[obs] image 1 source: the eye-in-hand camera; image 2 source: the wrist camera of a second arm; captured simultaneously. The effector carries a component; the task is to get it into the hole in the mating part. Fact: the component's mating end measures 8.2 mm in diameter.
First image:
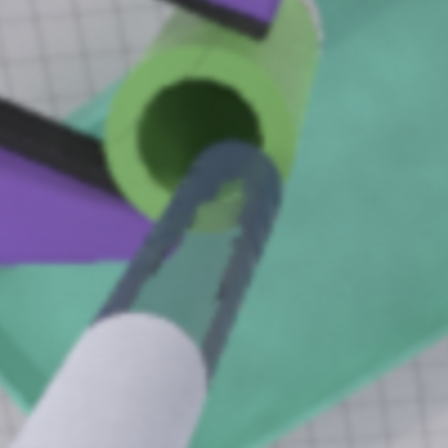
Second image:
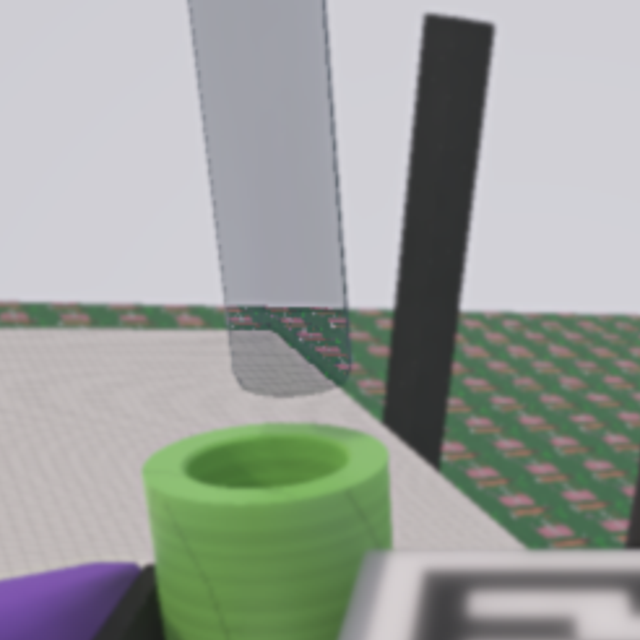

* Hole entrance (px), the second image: (267, 459)
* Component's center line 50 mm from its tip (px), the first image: (139, 377)
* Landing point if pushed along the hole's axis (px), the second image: (299, 438)
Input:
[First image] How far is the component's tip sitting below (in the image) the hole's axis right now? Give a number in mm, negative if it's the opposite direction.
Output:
3.0
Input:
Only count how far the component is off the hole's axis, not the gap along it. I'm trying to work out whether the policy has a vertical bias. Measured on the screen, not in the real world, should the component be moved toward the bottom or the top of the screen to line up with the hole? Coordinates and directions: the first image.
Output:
Top
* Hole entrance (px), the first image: (200, 141)
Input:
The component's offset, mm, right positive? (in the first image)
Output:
3.4 mm
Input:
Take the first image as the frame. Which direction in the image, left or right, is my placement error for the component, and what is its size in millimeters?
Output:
Right, 3.4 mm
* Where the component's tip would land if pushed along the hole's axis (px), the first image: (240, 175)
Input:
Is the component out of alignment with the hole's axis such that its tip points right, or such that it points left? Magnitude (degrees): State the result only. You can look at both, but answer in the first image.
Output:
Right, 2°
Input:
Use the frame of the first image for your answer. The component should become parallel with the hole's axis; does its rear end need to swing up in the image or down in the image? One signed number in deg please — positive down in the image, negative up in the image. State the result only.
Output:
1
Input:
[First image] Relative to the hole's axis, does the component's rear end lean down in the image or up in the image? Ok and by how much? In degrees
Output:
Up, 1°
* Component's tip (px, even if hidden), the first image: (236, 187)
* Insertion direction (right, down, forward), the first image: [0.00, -0.35, 0.94]
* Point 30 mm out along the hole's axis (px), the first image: (157, 234)
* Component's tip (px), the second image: (294, 380)
